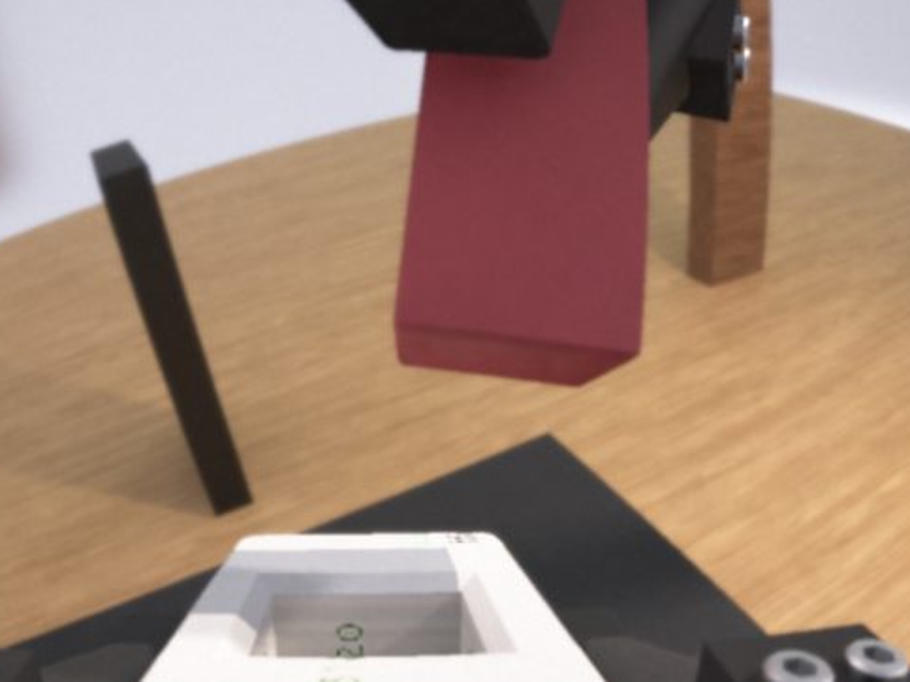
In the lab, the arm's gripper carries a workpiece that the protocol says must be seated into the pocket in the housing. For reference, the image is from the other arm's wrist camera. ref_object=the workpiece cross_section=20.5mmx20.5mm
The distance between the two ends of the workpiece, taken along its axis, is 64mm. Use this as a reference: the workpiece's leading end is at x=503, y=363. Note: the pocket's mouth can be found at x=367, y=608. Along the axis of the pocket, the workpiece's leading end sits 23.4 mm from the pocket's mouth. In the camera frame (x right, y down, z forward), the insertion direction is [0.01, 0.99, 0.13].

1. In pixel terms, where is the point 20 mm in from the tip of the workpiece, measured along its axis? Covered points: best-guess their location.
x=520, y=168

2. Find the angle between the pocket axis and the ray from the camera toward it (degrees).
71

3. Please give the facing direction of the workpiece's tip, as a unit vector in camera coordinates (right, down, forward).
[-0.12, 0.99, -0.01]

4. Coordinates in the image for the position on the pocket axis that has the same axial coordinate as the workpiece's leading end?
x=363, y=364

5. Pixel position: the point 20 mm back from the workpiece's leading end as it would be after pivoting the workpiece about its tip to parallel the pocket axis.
x=498, y=156

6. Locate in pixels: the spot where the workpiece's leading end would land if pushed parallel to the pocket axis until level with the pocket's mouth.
x=499, y=603

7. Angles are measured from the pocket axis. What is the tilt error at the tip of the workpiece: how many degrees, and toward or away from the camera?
9° toward the camera

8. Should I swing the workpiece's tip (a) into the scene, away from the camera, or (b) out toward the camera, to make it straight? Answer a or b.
a

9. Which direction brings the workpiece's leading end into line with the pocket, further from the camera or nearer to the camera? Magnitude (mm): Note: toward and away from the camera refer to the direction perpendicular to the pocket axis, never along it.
1.7 mm nearer

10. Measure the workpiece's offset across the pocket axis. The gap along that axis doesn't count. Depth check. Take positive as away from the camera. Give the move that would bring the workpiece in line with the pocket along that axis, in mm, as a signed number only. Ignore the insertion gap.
-1.7

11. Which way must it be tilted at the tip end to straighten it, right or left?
right

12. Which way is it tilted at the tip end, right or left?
left

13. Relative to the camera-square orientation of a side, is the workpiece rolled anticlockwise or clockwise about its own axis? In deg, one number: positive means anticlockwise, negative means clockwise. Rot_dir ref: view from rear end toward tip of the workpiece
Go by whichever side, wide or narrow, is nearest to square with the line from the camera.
6

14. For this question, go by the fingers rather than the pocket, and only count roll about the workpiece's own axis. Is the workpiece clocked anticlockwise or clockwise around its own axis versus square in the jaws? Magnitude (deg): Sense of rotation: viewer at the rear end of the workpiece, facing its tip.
24 deg anticlockwise

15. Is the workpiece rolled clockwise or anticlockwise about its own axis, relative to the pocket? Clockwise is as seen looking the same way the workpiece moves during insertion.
Clockwise

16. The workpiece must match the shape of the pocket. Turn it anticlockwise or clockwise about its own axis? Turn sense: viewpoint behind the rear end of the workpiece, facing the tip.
Anticlockwise
